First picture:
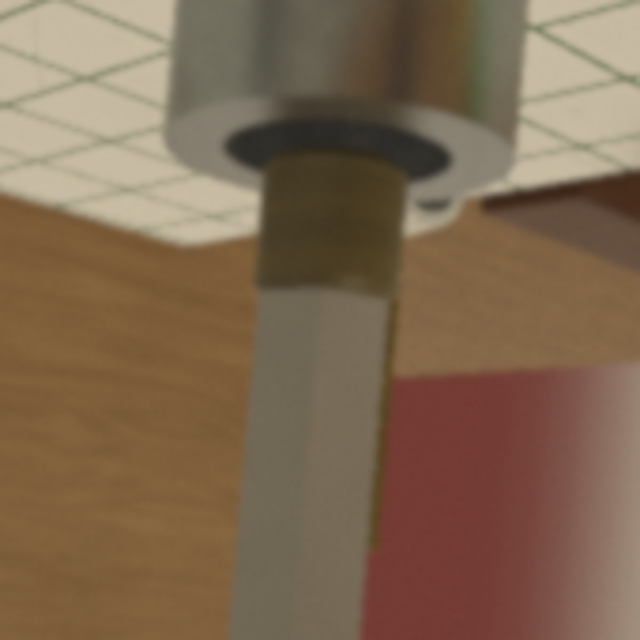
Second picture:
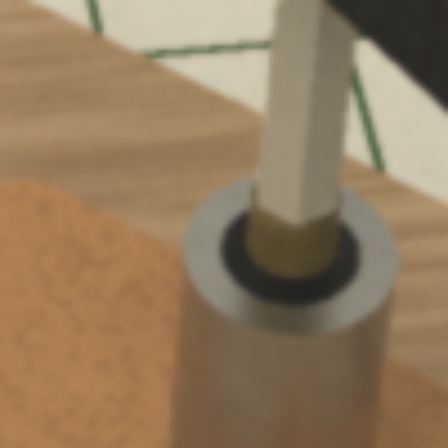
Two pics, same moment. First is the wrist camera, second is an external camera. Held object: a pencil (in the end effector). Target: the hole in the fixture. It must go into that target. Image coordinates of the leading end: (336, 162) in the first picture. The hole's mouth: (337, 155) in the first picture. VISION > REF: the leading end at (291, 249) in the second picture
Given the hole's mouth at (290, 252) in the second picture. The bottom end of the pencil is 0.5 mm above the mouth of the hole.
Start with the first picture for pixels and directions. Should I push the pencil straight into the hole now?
Yes. It's lined up and straight, so slide it straight in.
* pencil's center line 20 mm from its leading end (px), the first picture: (312, 437)
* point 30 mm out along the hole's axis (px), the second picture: (309, 76)
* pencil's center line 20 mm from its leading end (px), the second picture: (303, 133)
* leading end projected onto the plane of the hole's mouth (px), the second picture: (290, 252)
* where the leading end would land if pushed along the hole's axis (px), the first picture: (337, 155)
